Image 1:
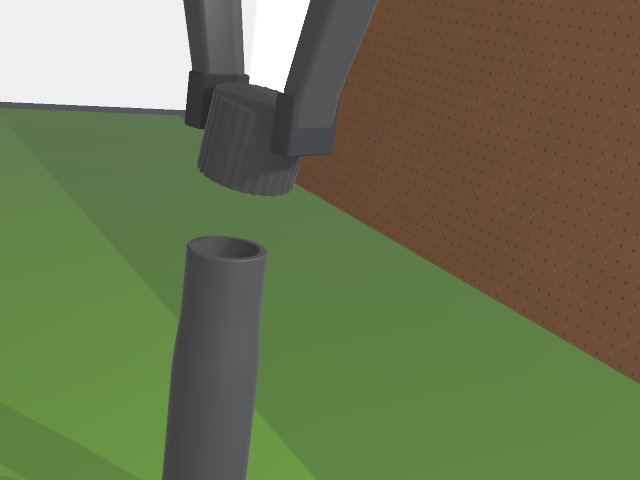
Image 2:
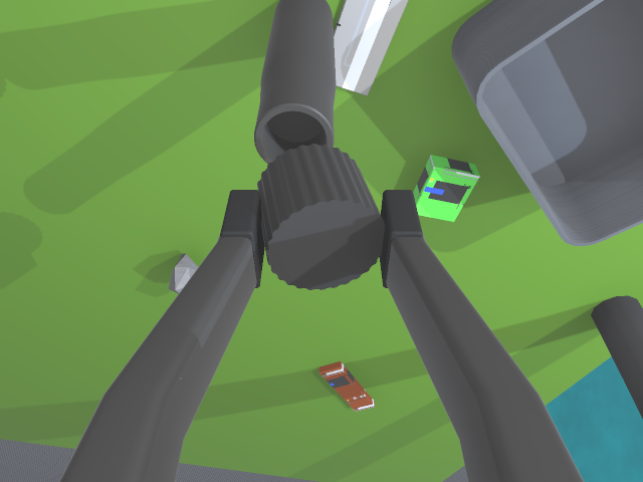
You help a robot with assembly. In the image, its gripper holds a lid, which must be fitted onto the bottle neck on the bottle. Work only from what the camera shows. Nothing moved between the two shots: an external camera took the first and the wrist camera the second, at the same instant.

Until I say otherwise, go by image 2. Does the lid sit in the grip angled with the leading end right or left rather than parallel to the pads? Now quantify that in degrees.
left, 12°

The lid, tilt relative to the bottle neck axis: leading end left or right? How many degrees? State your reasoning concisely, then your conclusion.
Leading end at [309, 190]
20 mm back along its center line: [322, 232]
If it were straight, that would be at [308, 233]
The difference has a component of 14.2 px right
At about 3.54 px/mm, that's 14.2 / 3.54 = 4.0 mm
Its rear end leans asin(4.0 / 20) = 12° that way, so its leading end points left
Answer: left, 12°
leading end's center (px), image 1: [245, 174]
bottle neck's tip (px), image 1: [227, 247]
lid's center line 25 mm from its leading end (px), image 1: [263, 105]
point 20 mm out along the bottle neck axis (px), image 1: [232, 192]
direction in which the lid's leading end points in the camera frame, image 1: [-0.27, 0.88, 0.40]
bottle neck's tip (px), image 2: [294, 141]
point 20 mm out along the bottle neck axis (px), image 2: [291, 174]
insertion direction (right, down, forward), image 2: [0.00, -0.68, 0.73]
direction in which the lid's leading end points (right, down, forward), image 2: [-0.20, -0.67, 0.71]
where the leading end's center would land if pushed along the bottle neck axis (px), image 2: [311, 142]
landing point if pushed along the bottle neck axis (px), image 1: [237, 252]

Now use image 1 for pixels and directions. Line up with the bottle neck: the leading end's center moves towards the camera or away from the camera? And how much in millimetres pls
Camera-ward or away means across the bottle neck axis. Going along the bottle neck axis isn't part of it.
away, 4.9 mm
